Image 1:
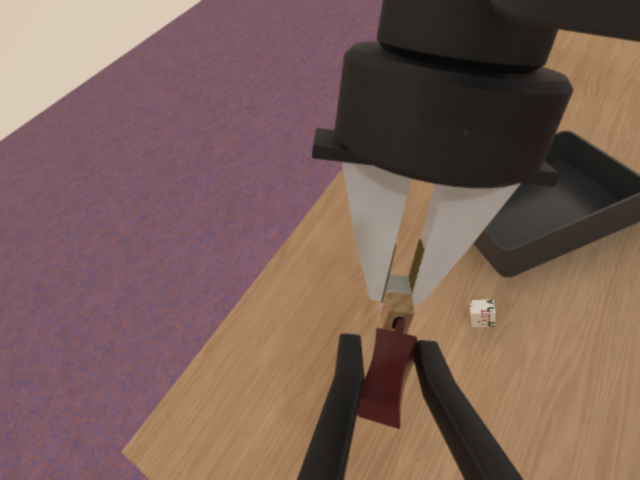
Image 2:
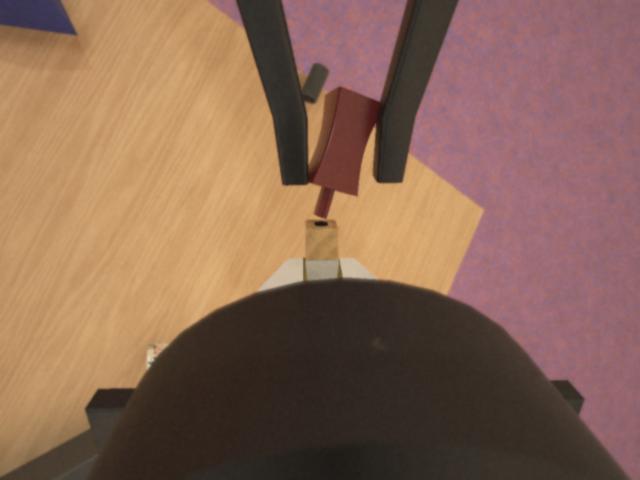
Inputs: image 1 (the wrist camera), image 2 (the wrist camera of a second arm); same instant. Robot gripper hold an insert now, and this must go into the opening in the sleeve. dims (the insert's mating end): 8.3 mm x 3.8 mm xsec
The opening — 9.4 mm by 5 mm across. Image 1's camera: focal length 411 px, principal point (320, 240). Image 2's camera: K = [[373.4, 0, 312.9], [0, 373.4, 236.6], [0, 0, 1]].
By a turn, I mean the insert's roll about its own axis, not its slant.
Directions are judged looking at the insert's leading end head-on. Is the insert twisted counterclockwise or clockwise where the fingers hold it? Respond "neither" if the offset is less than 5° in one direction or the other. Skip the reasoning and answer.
clockwise
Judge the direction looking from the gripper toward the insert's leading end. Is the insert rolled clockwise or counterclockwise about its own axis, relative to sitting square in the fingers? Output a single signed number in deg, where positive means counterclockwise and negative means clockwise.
13
